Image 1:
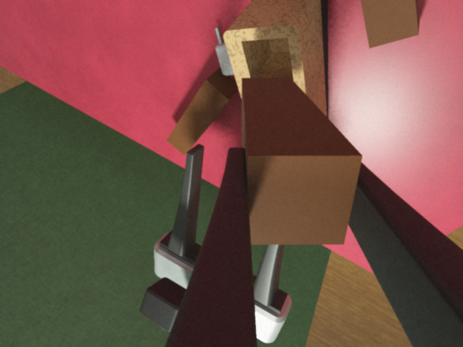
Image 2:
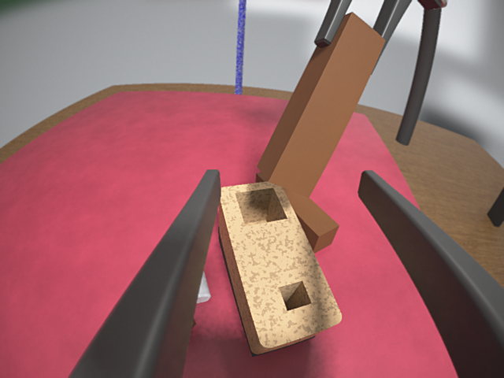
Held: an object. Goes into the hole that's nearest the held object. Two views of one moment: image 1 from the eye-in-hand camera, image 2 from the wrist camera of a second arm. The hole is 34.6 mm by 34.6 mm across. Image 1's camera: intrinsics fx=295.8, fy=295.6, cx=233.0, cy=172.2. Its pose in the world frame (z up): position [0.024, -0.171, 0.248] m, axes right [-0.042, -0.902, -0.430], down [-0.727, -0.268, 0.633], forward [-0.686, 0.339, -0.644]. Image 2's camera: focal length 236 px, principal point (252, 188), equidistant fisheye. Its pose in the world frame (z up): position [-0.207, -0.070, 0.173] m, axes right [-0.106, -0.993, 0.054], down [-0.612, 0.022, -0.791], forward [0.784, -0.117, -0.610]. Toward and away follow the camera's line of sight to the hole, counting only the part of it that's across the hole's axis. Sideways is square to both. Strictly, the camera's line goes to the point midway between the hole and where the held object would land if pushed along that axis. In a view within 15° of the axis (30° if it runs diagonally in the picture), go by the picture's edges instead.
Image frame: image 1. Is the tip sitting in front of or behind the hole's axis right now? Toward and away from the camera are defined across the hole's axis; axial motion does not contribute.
behind
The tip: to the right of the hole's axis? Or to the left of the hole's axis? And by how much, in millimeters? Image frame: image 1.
right, 12 mm
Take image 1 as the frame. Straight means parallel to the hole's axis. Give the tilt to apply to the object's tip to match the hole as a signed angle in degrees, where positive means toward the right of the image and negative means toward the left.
+10°
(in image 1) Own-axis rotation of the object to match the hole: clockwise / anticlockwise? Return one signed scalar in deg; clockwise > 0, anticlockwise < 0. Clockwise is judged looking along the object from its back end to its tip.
-11
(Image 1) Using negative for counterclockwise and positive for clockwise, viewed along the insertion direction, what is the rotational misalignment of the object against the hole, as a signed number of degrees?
+11°
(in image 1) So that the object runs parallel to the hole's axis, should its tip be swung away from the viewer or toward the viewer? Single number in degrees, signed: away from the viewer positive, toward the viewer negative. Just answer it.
-33
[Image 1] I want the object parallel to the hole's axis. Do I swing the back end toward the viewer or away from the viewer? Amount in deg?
away, 33°
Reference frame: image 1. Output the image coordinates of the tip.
(265, 101)
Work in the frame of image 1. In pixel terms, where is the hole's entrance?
(268, 62)
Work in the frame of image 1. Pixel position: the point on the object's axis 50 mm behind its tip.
(273, 125)
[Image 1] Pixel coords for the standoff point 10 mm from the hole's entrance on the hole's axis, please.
(263, 70)
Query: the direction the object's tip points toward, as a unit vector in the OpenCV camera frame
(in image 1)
[0.01, -0.46, 0.89]
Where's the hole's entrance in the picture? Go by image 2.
(260, 205)
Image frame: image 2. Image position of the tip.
(281, 181)
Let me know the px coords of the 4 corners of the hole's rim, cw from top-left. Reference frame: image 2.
(234, 193), (273, 187), (287, 218), (245, 226)
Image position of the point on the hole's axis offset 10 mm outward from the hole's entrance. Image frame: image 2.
(262, 197)
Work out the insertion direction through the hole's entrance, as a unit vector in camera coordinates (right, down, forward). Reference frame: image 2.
[-0.10, 0.69, 0.72]
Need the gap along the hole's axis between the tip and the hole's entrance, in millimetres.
35 mm
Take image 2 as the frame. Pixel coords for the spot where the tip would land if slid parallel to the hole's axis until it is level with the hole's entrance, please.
(273, 212)
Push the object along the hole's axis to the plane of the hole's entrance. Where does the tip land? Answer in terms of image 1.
(280, 73)
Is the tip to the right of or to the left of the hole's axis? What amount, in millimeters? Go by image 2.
right, 12 mm
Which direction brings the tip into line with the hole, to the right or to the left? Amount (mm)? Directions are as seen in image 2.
left, 12 mm
